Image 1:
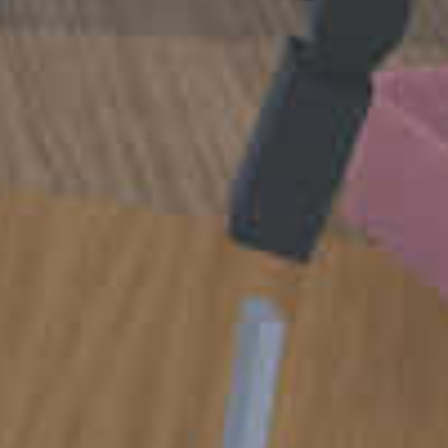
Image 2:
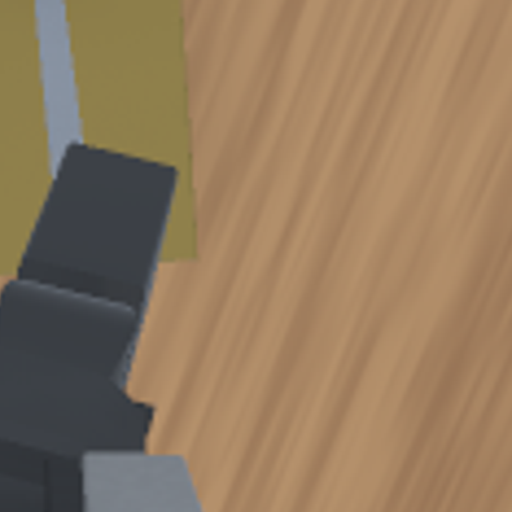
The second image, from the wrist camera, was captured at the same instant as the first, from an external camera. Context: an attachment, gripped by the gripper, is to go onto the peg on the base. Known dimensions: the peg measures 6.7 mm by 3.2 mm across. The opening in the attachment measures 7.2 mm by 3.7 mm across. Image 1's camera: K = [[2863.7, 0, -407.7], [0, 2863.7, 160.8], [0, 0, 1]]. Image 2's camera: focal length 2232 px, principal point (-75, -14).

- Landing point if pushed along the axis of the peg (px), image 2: (100, 161)
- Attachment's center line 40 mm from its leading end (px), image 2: (29, 460)
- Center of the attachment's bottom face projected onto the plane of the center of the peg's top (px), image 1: (251, 325)
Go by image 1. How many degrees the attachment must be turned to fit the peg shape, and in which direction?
15° counterclockwise
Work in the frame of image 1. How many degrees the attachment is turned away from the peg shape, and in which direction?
15° clockwise
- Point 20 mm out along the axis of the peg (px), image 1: (286, 165)
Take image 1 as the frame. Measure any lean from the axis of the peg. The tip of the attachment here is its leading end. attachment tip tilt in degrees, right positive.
-11
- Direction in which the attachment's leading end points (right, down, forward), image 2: [0.22, -0.32, 0.92]
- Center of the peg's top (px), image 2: (72, 203)
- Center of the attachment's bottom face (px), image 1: (265, 233)
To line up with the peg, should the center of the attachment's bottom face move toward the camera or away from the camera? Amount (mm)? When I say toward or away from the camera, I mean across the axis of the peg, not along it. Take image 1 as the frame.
Away, 4.8 mm
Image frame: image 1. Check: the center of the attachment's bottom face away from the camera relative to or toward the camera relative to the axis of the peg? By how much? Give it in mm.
Toward, 4.8 mm
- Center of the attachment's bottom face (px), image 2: (109, 221)
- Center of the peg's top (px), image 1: (264, 310)
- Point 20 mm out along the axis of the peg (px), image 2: (83, 304)
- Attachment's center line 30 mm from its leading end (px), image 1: (351, 11)
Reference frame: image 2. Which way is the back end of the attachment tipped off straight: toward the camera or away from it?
The back end is tipped toward the camera.
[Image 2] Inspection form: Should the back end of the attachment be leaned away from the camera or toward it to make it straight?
The back end should be leaned 2° away from the camera.
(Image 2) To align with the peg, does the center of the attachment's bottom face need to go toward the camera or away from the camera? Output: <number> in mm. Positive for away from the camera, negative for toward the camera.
3.9
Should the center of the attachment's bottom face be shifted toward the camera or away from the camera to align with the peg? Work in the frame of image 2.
Away
